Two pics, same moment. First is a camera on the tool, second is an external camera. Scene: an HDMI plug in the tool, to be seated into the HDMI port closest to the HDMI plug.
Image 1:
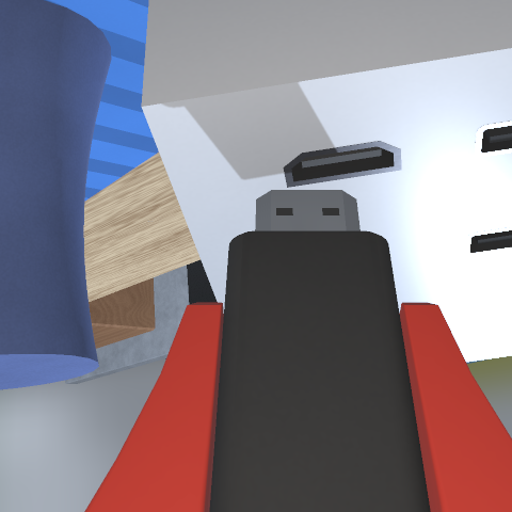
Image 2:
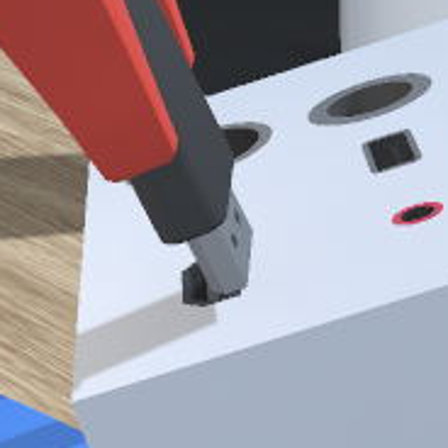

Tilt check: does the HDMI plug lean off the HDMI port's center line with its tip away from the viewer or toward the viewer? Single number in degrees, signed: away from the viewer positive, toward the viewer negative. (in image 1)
+7.3
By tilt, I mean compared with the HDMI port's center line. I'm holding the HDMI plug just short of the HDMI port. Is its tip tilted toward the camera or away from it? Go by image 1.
Away from the camera.
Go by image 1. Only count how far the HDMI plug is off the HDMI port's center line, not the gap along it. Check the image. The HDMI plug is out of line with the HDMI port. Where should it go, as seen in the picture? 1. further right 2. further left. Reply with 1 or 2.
1
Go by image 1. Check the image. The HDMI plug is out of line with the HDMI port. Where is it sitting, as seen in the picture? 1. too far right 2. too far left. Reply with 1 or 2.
2
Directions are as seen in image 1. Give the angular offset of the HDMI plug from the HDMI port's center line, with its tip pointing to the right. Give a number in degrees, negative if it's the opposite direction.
+4.0
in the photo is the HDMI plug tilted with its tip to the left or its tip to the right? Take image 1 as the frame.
right
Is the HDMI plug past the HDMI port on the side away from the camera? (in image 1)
Yes
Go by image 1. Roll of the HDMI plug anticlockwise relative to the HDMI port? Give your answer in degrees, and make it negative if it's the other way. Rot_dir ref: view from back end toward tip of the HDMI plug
-7.9
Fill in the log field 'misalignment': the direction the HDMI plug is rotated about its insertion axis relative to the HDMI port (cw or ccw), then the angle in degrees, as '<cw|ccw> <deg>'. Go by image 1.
cw 7.9
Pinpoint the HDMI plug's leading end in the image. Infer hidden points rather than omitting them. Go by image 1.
[306, 200]
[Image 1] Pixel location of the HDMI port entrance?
[342, 163]
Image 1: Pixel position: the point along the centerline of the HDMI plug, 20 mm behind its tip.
[311, 323]
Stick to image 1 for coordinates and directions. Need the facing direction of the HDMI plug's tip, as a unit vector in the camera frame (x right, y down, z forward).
[0.00, -0.62, 0.79]
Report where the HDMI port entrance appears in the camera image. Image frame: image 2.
[210, 279]
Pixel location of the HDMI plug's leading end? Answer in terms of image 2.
[233, 266]
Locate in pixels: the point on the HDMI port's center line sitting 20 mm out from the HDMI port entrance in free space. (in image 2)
[156, 124]
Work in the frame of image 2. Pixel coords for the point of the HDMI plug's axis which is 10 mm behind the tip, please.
[196, 193]
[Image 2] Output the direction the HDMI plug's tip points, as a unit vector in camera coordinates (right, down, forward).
[0.42, 0.80, 0.43]
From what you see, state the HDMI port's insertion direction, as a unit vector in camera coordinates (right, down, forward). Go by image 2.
[0.30, 0.87, 0.38]
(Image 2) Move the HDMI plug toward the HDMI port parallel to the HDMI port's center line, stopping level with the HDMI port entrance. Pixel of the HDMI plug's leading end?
[240, 287]
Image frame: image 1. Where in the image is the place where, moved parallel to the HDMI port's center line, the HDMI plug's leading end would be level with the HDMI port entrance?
[304, 184]
